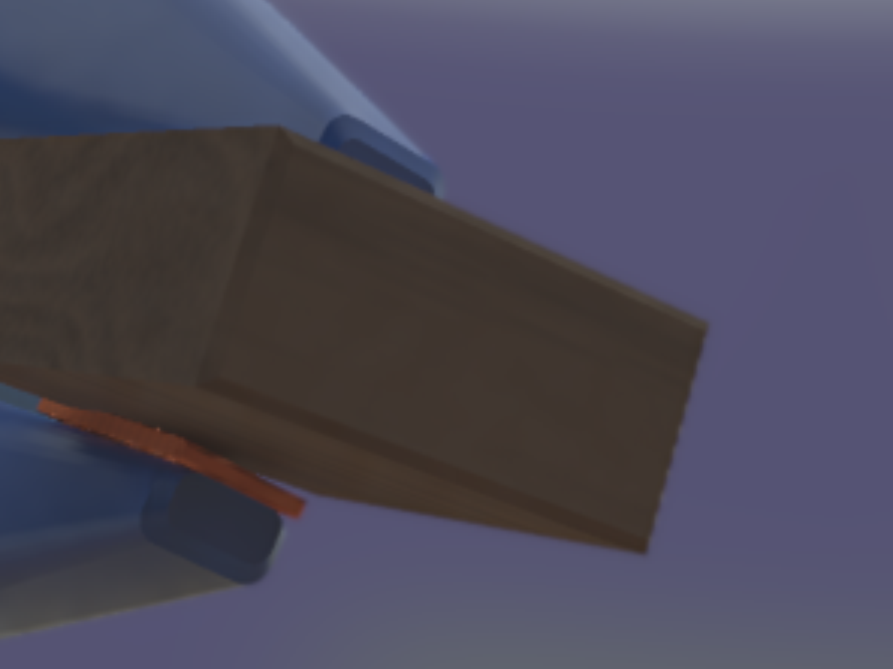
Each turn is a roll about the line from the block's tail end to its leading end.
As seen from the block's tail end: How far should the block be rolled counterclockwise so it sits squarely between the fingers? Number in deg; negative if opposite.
6.0
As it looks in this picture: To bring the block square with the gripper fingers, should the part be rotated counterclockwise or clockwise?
Clockwise
